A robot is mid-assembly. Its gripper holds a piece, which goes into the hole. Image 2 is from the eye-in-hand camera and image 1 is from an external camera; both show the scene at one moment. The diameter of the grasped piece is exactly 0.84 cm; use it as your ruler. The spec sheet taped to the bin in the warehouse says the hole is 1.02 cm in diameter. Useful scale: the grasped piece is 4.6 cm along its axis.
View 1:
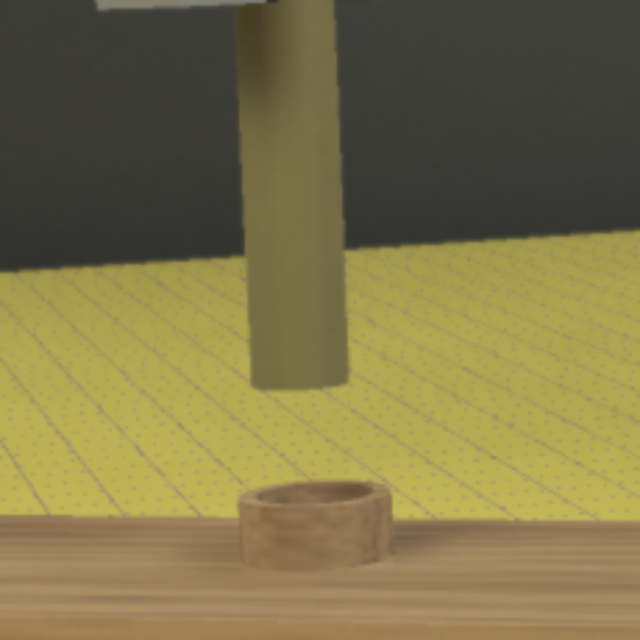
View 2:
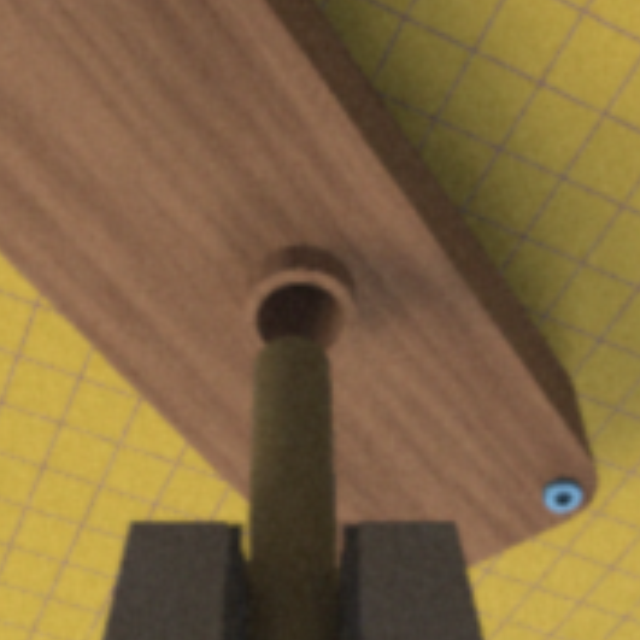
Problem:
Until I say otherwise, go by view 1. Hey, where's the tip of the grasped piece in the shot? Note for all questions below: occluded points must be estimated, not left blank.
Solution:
(300, 383)
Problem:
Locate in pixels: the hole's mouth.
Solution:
(314, 493)
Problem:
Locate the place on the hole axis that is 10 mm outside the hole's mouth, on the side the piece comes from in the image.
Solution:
(309, 377)
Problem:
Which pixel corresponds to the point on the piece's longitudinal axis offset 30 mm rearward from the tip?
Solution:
(285, 32)
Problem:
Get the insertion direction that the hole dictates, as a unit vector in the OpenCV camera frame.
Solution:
[0.04, 1.00, 0.04]
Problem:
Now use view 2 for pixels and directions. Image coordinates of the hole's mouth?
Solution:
(299, 320)
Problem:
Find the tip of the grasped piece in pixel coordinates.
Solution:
(292, 368)
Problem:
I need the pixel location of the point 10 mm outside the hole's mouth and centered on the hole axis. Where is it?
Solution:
(300, 372)
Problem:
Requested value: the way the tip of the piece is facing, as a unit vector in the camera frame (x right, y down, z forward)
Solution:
[0.00, -0.70, 0.71]
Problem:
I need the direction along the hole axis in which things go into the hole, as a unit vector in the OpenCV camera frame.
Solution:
[0.00, -0.70, 0.71]
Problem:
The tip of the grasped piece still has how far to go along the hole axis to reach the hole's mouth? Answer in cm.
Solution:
1.0 cm
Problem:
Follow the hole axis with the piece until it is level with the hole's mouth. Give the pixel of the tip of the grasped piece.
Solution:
(292, 319)
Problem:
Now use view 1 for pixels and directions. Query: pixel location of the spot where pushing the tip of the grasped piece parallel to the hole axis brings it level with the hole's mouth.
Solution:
(305, 494)
